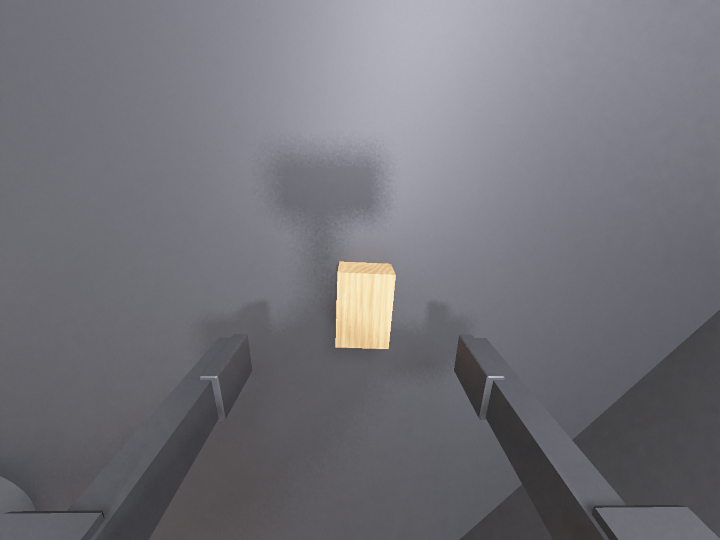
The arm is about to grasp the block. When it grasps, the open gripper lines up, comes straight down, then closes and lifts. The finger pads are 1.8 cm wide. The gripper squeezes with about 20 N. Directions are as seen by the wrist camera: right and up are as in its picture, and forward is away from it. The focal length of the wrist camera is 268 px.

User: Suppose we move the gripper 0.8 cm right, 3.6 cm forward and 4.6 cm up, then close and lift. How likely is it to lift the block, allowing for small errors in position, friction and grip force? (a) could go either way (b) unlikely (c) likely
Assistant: c

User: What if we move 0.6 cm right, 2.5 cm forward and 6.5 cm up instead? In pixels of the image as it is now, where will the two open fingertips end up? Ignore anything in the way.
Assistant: (279, 224) and (451, 226)

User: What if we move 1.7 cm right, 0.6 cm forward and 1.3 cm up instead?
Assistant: (289, 323) and (484, 324)
